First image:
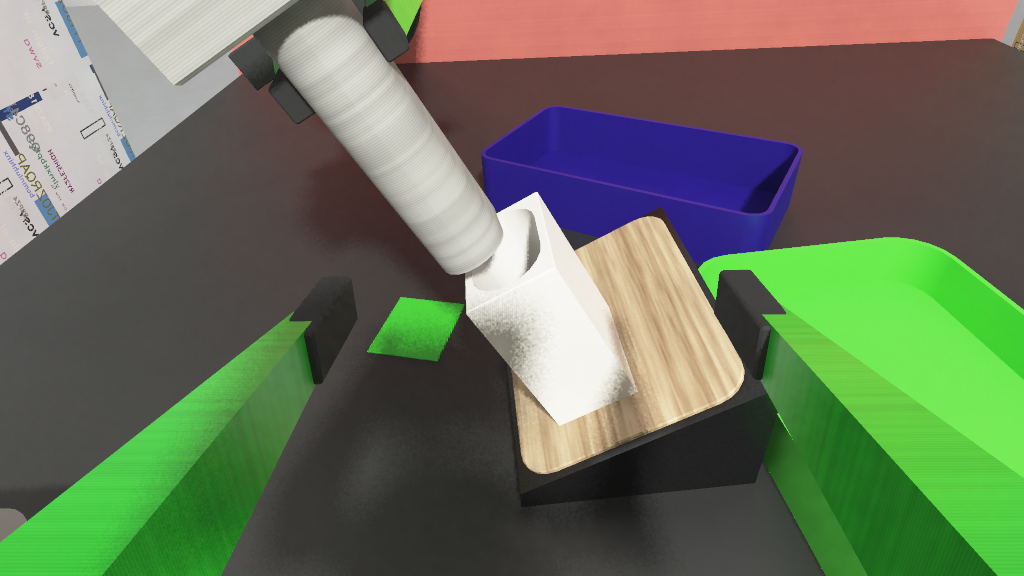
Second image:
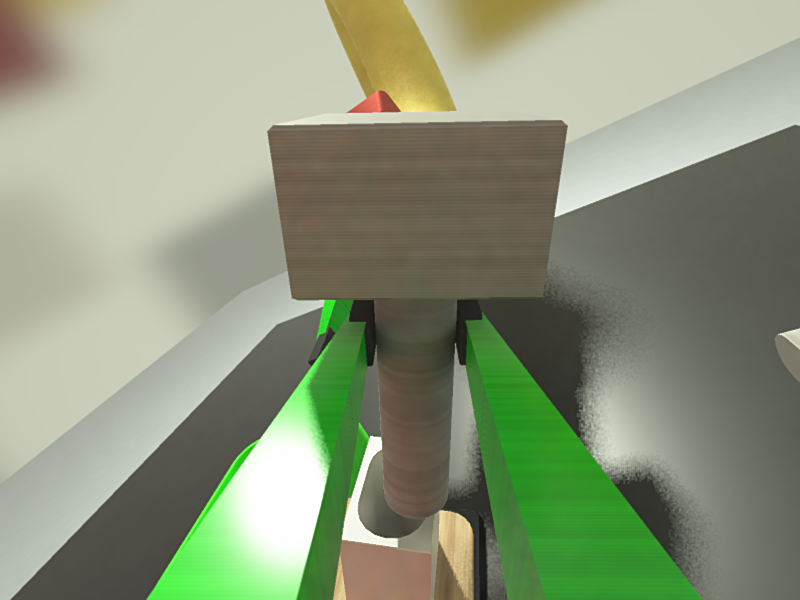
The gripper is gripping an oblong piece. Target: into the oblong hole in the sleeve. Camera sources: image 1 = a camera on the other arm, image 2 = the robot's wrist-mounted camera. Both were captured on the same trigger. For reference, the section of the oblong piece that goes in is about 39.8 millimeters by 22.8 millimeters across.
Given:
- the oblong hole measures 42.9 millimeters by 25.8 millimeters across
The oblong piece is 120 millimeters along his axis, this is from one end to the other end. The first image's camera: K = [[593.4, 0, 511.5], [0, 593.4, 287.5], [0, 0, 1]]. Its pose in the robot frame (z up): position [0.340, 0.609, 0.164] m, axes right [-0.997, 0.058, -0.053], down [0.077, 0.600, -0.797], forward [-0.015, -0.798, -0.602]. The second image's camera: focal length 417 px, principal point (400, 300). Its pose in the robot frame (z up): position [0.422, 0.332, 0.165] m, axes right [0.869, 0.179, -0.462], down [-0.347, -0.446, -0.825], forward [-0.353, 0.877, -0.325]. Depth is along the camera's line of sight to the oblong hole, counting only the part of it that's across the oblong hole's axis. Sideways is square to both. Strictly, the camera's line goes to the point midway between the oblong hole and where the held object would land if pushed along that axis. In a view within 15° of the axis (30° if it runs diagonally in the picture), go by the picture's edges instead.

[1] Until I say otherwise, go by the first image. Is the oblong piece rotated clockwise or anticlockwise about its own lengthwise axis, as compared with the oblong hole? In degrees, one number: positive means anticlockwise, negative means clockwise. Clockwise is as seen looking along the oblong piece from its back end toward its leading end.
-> 8
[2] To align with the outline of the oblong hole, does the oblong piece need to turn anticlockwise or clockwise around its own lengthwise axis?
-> clockwise
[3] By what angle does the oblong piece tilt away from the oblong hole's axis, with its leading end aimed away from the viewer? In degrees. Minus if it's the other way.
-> 0
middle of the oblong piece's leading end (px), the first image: (469, 236)
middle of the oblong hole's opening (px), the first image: (503, 247)
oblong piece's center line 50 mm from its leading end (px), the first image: (374, 109)
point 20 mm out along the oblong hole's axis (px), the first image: (472, 202)
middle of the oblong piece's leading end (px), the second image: (415, 469)
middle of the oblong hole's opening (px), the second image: (396, 485)
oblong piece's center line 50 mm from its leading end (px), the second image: (415, 357)
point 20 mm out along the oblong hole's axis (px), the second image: (395, 447)
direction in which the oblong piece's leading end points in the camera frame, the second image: [0.02, 0.90, 0.44]
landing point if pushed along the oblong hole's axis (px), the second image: (415, 488)
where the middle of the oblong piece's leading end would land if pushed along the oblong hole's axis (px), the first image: (484, 257)
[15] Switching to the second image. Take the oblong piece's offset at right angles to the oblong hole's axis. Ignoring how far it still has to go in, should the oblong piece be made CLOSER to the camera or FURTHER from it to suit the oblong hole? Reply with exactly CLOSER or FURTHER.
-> FURTHER
